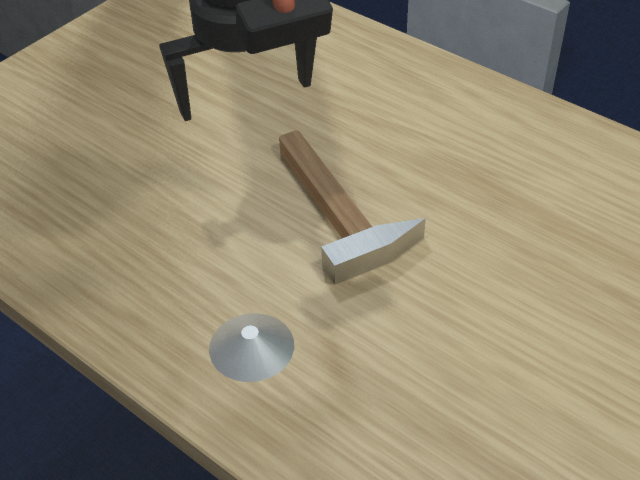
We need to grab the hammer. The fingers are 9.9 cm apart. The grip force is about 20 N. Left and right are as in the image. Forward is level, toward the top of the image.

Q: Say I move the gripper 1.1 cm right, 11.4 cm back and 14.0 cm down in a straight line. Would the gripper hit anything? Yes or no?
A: No
